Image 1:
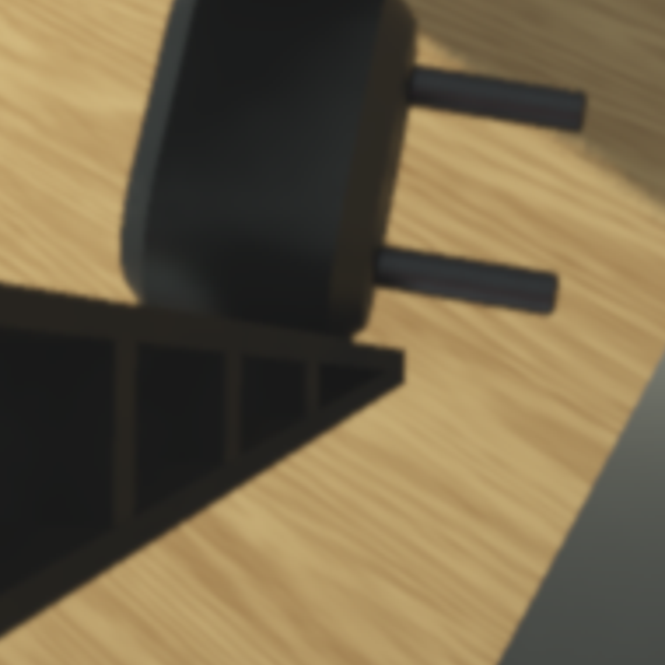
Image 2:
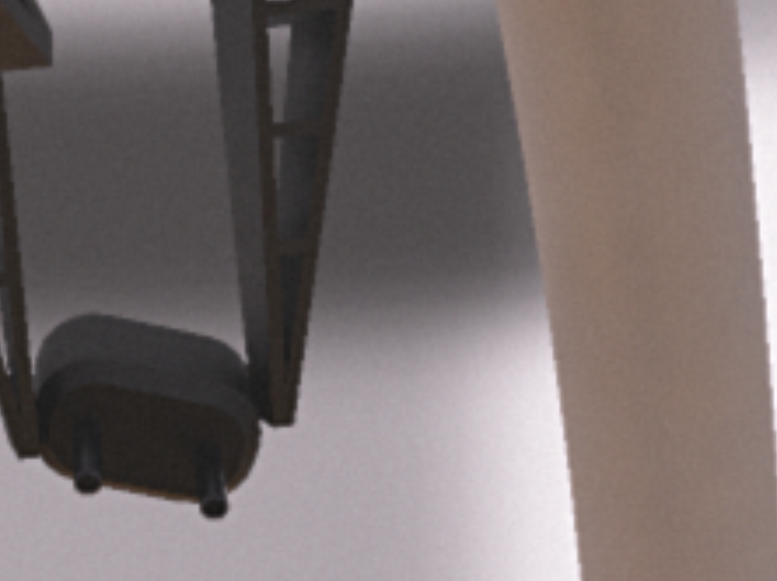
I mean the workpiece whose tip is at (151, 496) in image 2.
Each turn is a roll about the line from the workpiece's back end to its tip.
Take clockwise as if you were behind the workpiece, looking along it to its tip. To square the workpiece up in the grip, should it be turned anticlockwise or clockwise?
Clockwise

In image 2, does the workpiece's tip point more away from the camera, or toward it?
Toward
